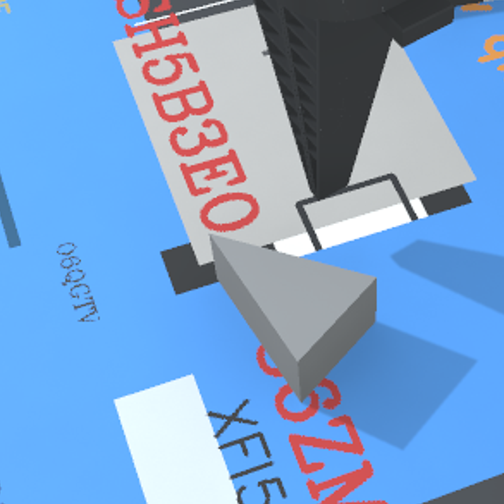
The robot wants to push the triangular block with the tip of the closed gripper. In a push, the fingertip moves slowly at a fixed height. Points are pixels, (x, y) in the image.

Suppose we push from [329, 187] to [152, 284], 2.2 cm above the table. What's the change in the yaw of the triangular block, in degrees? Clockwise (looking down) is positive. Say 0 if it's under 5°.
-22
